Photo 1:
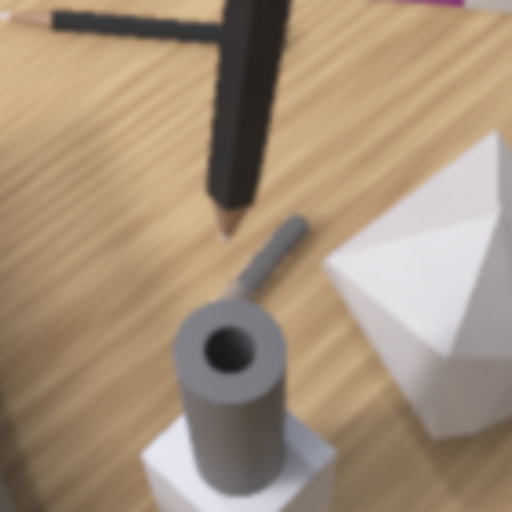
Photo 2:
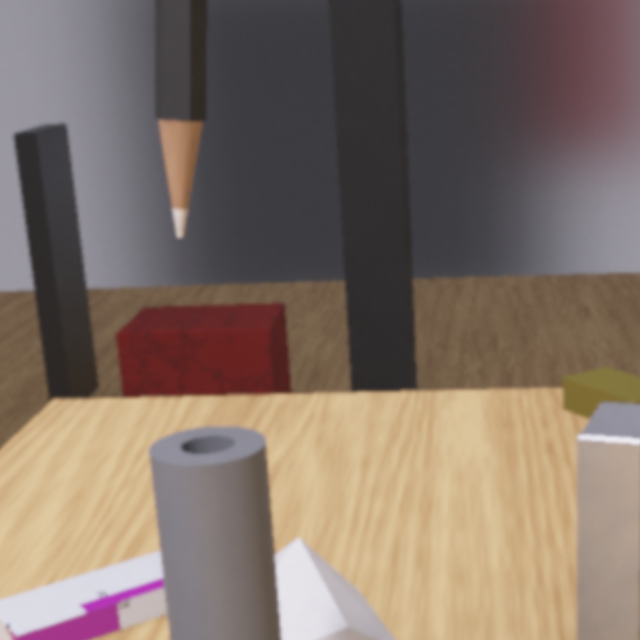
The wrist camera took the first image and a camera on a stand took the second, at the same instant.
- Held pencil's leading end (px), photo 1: [225, 242]
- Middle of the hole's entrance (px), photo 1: [229, 350]
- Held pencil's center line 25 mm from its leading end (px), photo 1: [235, 165]
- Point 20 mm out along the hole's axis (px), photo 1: [225, 302]
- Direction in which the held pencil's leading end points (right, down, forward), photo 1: [-0.17, 0.55, 0.81]
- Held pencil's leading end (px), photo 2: [180, 237]
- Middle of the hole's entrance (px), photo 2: [207, 444]
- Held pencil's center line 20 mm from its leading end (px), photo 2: [180, 111]
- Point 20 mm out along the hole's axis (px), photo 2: [196, 329]
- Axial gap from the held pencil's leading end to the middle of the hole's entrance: 34.9 mm
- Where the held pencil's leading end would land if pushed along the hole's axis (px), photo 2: [199, 440]
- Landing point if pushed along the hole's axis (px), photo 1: [232, 334]

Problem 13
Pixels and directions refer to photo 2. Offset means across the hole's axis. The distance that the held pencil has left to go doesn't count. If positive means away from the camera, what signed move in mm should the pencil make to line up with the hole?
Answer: -2.7 mm

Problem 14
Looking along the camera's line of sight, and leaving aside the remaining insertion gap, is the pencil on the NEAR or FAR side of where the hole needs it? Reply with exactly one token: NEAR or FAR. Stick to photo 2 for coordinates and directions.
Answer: FAR

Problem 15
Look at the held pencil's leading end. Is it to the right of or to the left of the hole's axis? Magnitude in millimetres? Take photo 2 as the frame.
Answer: 1.3 mm left

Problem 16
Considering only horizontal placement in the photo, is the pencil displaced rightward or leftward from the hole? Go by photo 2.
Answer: It's displaced leftward.

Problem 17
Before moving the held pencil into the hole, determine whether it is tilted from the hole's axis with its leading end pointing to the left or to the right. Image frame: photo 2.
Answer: Left

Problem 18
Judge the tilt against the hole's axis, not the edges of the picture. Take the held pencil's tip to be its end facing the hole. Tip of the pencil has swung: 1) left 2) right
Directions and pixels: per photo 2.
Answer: 1

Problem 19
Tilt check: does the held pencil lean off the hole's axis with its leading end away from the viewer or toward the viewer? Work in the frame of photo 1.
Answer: Away
